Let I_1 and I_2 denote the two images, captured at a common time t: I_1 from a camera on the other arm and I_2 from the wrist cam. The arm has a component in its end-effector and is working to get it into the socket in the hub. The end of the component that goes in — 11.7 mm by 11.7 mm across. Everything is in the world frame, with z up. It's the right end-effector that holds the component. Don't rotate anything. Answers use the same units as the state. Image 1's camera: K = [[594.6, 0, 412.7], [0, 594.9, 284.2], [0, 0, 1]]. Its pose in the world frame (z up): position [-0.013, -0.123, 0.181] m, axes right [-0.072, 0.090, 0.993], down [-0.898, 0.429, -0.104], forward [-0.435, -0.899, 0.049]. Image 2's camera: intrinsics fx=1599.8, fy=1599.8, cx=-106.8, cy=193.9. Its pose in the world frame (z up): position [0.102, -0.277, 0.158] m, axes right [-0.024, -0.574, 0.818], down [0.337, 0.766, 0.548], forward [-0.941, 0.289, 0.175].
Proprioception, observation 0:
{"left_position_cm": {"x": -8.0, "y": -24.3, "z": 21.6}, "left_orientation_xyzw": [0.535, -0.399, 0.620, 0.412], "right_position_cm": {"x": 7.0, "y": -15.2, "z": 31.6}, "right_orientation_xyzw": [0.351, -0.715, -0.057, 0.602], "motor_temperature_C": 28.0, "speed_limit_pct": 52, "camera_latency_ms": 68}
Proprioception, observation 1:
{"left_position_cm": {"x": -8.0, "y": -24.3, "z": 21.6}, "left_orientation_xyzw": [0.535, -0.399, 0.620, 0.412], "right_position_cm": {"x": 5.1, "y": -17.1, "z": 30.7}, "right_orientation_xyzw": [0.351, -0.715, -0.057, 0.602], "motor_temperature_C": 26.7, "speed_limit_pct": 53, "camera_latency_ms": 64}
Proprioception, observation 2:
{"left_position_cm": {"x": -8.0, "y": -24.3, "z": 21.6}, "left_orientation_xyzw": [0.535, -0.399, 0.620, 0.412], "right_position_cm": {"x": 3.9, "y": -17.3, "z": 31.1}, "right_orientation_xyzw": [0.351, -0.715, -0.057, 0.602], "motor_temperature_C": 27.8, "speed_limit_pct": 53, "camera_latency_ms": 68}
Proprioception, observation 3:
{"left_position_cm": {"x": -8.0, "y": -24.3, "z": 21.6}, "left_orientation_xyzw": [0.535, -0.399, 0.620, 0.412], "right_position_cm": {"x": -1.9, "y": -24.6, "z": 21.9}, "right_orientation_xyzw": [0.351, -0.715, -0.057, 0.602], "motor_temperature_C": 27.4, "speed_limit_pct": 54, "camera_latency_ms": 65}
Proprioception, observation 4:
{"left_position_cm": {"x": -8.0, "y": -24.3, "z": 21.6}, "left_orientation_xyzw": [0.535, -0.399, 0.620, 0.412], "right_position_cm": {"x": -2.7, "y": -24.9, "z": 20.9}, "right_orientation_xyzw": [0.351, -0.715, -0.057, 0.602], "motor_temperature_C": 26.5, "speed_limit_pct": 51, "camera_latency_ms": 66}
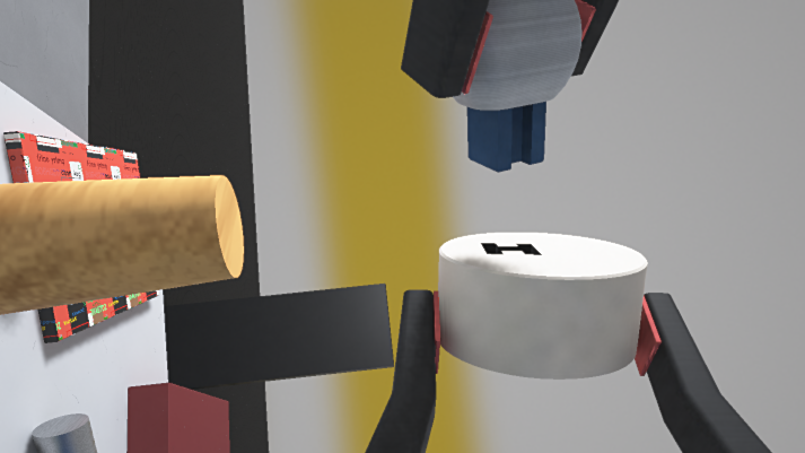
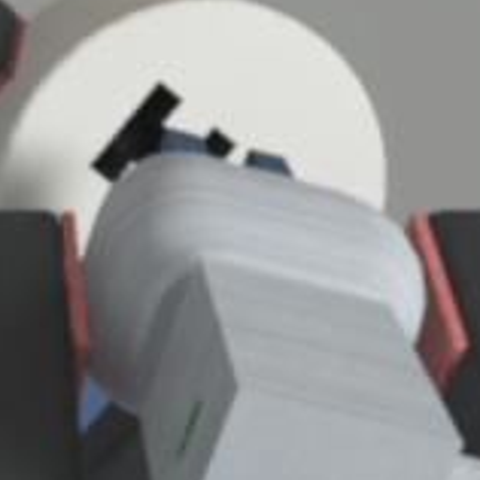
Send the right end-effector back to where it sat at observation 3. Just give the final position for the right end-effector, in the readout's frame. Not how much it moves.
{"x": -1.9, "y": -24.6, "z": 21.9}
